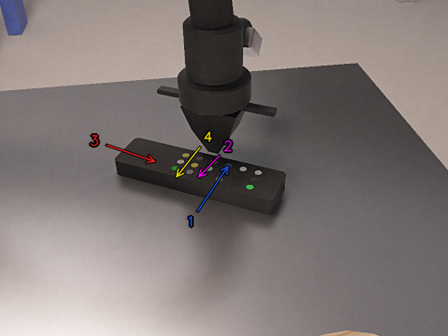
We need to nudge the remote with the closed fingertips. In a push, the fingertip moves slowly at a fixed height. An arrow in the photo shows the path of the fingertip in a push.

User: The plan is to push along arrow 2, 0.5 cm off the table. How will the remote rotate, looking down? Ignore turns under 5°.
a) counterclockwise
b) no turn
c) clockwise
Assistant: b
